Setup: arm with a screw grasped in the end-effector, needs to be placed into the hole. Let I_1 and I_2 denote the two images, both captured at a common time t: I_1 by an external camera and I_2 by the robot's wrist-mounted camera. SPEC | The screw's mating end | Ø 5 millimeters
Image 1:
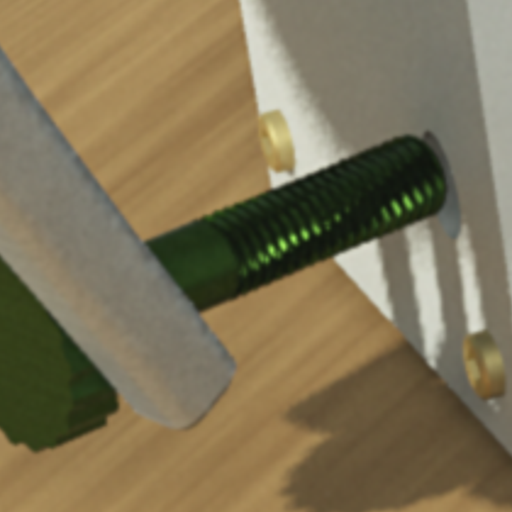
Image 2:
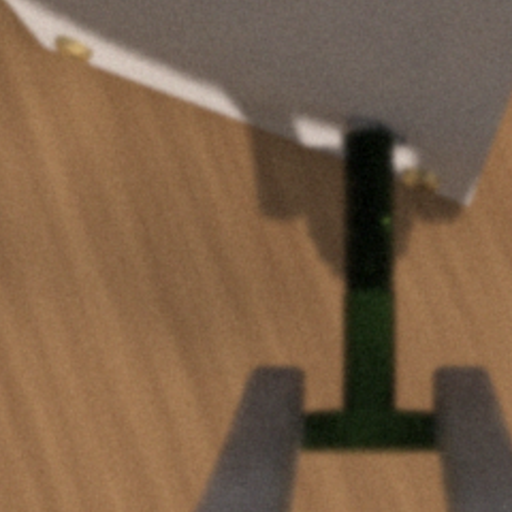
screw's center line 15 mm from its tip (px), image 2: (369, 294)
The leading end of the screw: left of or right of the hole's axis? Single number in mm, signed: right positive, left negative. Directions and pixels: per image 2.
-0.4
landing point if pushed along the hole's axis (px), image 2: (373, 126)
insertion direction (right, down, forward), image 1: [0.92, -0.26, 0.30]
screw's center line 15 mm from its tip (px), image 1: (211, 260)
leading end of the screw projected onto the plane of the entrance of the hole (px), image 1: (437, 169)
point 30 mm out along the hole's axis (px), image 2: (254, 431)
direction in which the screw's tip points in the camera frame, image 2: [0.00, -0.97, 0.24]
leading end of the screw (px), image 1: (420, 174)
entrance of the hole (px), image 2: (376, 130)
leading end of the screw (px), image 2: (369, 136)
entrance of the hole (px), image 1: (441, 185)
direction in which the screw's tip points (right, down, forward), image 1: [0.72, -0.35, 0.60]
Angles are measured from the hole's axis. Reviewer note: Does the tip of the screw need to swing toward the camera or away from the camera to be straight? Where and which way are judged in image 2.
The tip needs to swing 5° toward the camera.
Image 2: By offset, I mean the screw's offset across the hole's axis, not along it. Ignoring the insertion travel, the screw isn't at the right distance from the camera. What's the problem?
It's too close to the camera.
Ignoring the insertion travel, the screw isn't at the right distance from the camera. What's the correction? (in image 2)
Move it farther from the camera.
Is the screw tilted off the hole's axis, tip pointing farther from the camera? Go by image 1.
yes
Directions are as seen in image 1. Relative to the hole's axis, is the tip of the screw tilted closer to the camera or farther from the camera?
farther
